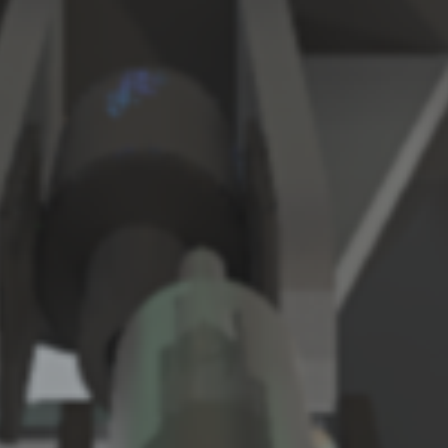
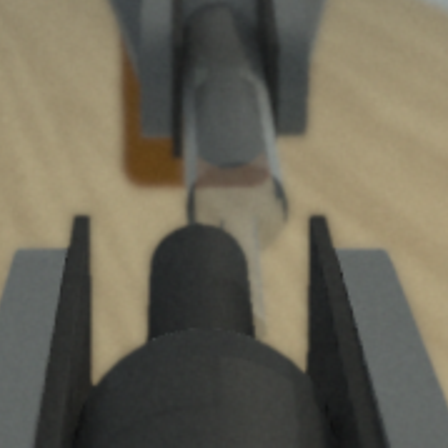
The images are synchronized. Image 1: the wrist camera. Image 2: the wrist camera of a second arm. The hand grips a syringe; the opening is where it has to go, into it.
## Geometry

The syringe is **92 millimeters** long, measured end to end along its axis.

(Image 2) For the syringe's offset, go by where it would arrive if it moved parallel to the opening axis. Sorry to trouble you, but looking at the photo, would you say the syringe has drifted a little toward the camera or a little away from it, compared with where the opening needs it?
away
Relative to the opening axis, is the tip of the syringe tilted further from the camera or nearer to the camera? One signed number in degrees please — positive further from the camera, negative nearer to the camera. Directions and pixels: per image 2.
0
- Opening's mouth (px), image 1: x=137, y=358
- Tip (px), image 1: x=201, y=270
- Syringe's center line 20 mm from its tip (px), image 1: x=206, y=361
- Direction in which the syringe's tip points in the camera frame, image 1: [0.00, 0.00, 1.00]
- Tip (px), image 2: x=249, y=330
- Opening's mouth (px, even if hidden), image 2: x=198, y=269
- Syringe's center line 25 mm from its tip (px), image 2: x=235, y=196
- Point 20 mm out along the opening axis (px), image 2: x=194, y=166
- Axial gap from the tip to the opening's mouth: 1 mm
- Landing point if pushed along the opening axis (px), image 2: x=250, y=337
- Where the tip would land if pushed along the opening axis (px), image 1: x=201, y=266
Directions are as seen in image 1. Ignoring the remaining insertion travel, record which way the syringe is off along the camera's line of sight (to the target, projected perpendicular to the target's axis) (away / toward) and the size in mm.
Toward, 6 mm
